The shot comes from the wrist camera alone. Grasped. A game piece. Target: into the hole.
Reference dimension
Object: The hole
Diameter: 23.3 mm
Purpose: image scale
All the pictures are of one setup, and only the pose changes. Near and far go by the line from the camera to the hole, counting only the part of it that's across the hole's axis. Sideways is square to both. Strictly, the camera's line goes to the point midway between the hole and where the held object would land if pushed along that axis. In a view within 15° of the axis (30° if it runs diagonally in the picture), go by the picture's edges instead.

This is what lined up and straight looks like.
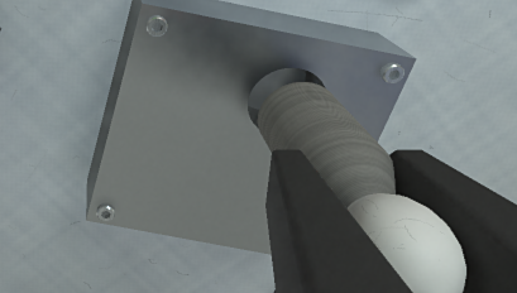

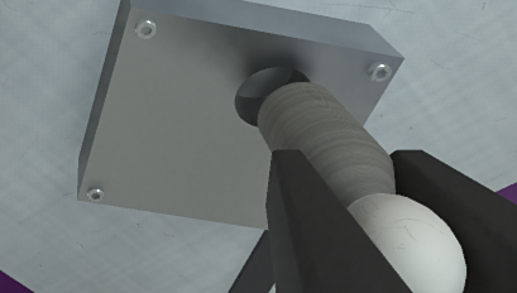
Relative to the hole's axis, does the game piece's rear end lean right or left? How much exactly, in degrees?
4° right
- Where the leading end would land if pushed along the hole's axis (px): [285, 95]
